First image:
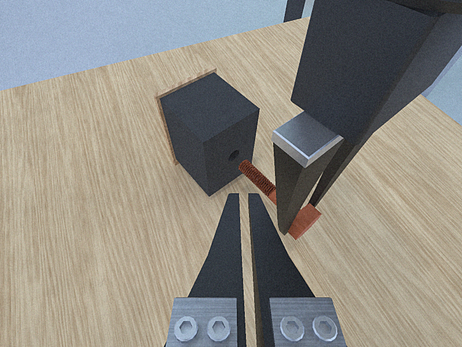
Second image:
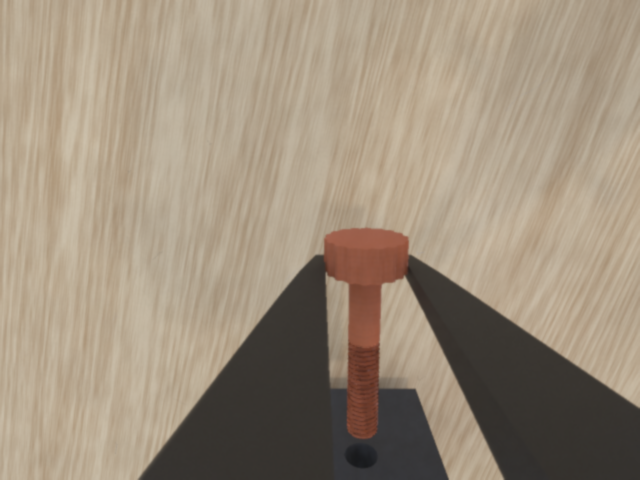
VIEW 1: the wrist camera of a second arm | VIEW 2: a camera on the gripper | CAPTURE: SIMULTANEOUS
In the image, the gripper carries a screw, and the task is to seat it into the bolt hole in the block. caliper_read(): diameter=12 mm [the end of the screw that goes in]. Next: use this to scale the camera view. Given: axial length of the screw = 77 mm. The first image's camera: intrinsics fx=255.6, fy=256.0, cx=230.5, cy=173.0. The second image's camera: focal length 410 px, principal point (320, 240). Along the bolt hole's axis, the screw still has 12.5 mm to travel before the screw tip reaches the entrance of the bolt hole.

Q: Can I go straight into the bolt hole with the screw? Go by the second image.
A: Yes. It's lined up and straight, so guide it straight in.
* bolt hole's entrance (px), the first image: (234, 155)
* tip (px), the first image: (242, 164)
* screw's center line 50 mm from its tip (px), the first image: (283, 202)
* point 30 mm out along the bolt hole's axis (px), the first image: (256, 177)
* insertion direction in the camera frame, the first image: [-0.64, -0.65, 0.41]
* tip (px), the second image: (362, 428)
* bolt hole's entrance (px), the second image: (361, 455)
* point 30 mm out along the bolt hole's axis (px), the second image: (363, 389)
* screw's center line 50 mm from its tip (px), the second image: (364, 311)
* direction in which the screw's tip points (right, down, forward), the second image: [0.01, 0.96, 0.26]
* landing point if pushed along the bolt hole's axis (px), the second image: (361, 455)
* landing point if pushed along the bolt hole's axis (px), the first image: (234, 155)
